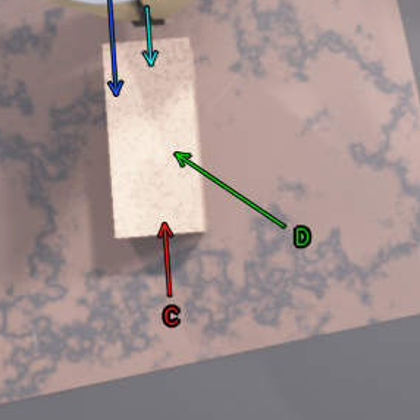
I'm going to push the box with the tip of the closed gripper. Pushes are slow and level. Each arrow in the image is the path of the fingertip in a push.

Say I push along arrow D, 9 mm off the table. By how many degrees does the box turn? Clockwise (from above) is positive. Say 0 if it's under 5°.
10
